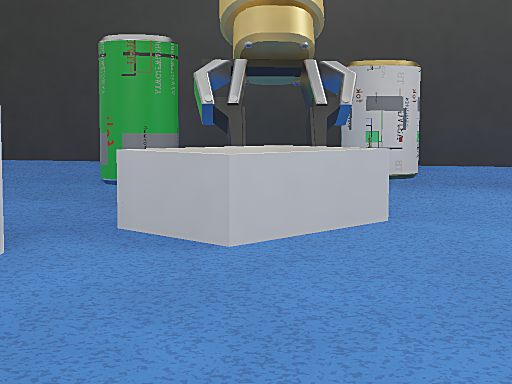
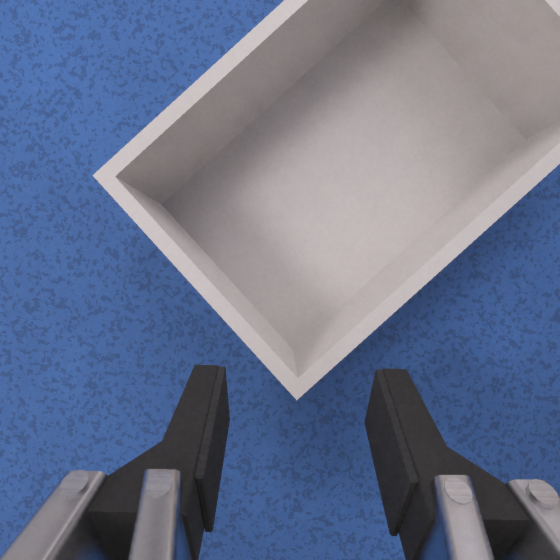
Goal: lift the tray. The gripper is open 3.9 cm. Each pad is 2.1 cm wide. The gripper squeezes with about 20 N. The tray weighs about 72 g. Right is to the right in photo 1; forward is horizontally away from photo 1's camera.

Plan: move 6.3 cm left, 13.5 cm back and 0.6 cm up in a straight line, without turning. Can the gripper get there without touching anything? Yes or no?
No
